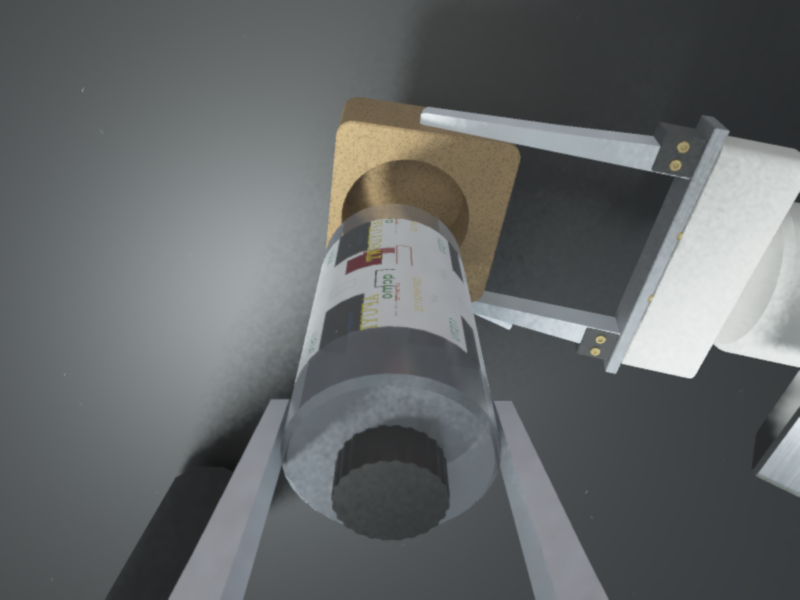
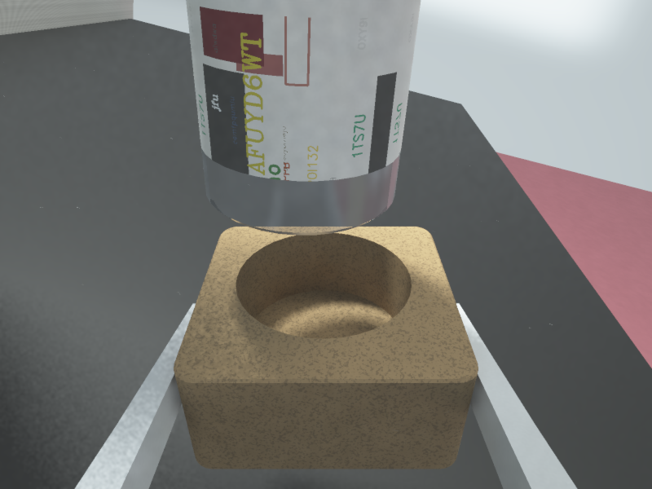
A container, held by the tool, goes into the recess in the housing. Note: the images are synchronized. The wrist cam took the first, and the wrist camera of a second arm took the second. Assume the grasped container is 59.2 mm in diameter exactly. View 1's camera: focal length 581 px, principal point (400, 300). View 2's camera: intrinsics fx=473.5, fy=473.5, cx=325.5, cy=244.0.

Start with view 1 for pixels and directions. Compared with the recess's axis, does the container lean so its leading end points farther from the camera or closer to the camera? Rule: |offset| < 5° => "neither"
neither

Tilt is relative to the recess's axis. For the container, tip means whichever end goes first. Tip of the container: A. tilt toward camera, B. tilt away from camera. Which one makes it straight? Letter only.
A

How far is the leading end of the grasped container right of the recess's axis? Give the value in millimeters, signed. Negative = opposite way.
-6

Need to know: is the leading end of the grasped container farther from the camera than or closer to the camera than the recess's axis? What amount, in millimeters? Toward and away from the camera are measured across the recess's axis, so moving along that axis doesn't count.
6 mm farther
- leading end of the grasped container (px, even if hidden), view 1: (392, 266)
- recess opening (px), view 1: (405, 221)
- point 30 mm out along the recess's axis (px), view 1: (406, 252)
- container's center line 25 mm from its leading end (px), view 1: (392, 296)
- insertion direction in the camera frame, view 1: [0.00, -0.56, 0.83]
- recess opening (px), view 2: (323, 277)
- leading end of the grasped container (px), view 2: (301, 190)
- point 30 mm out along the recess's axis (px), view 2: (323, 200)
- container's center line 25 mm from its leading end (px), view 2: (302, 112)
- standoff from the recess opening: 31 mm
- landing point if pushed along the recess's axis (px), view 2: (303, 269)
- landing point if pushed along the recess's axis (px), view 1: (393, 233)

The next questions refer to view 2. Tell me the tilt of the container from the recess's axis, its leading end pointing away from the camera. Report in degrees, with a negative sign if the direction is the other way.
0
